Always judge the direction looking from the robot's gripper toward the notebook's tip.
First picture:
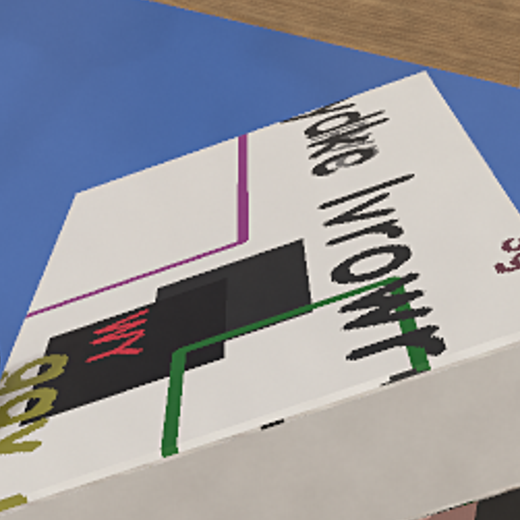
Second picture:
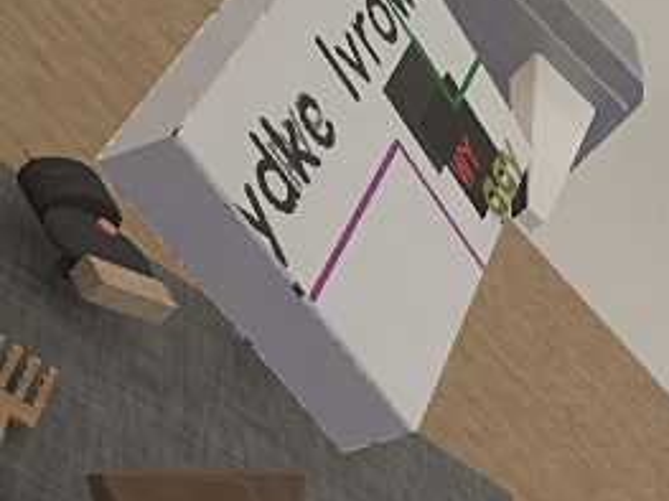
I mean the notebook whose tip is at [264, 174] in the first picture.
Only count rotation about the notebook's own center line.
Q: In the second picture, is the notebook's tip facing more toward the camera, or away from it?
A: Toward
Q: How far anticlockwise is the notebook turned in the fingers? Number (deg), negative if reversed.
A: 18
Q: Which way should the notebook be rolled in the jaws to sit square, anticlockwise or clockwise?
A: Clockwise
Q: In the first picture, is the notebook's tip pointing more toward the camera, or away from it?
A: Away
